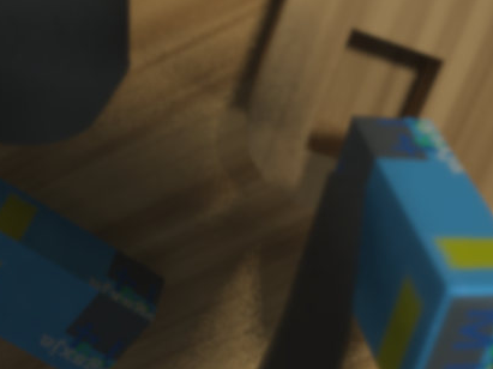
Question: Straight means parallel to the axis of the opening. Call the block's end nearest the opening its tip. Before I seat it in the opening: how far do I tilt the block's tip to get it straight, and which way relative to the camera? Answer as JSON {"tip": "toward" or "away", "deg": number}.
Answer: {"tip": "away", "deg": 6}
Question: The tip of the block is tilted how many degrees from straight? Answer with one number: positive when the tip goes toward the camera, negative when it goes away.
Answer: +6°
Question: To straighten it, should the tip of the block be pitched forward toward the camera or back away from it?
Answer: The tip should be pitched back away from the camera.
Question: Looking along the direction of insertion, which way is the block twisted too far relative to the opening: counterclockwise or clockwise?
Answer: counterclockwise
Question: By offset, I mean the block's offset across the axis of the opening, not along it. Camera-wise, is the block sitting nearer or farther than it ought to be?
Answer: farther
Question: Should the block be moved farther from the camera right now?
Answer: No
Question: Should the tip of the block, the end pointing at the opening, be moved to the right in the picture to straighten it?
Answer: Yes
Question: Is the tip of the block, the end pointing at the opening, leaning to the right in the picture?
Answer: No
